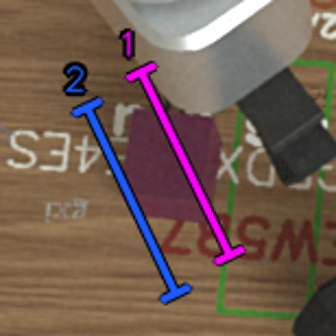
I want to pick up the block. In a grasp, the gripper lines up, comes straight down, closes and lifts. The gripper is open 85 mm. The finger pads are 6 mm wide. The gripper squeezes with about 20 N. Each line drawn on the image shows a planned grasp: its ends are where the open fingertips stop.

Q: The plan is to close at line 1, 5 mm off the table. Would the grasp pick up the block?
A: Yes.
